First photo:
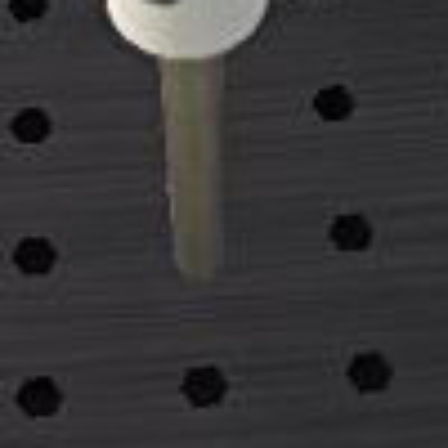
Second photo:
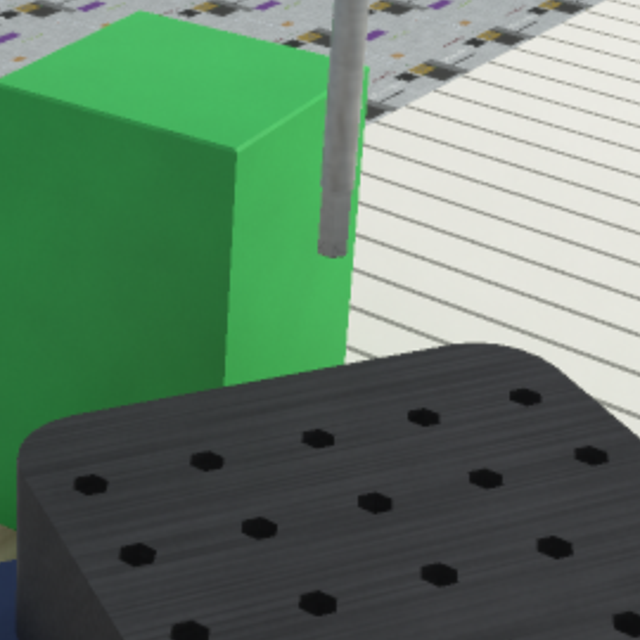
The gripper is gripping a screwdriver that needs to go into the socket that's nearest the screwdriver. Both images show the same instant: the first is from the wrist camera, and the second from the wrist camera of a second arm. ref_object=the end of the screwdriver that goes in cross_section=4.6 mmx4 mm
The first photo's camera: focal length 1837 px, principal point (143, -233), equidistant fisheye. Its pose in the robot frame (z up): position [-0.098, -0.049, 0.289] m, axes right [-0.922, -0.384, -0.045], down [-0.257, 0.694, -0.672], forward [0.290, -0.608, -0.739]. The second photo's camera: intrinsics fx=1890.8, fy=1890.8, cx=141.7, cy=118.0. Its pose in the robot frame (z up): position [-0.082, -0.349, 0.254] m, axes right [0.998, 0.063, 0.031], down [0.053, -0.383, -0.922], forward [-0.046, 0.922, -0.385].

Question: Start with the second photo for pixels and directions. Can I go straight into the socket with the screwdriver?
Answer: Yes. It's lined up and straight, so push it straight in.
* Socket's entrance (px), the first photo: (204, 386)
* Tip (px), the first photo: (199, 261)
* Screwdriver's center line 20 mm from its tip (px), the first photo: (194, 151)
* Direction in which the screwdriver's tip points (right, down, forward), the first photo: [0.05, 0.67, 0.74]
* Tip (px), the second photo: (332, 252)
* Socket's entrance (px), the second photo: (318, 438)
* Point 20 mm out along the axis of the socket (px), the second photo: (327, 314)
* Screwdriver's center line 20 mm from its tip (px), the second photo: (342, 116)
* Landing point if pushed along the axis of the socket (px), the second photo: (317, 438)
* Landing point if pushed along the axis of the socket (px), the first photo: (205, 387)
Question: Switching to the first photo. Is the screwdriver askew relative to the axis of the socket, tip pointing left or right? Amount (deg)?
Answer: 0°
